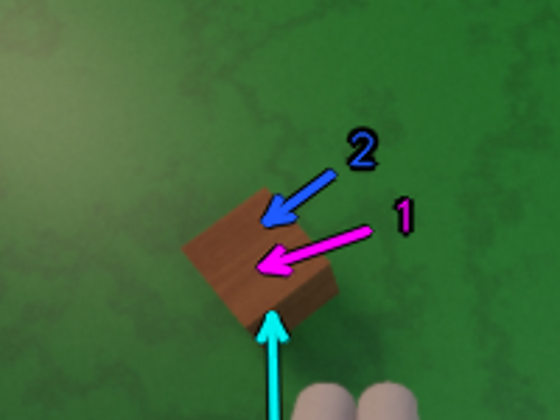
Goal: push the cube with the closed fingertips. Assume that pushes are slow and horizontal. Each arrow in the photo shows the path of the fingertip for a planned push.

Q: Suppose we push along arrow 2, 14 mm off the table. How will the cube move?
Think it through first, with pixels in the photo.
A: The push goes from (331, 174) to (267, 221).
In the photo, it goes mostly left.
The center of mass is at (265, 271).
The push's line passes above the center of mass.
Pushing left, above the center of mass, turns it counterclockwise.
Answer: It slides, and turns counterclockwise by about 25° (seen from above).
